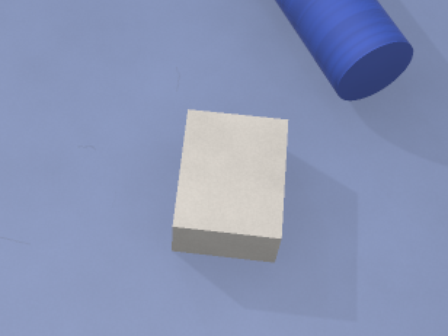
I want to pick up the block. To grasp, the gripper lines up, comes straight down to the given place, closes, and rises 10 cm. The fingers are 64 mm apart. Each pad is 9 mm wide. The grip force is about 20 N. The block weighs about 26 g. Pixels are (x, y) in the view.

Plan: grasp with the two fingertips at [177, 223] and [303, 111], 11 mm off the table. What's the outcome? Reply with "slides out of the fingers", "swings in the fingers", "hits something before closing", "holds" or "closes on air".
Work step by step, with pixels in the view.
Way in: a finger hits the block at [186, 223].
Answer: hits something before closing
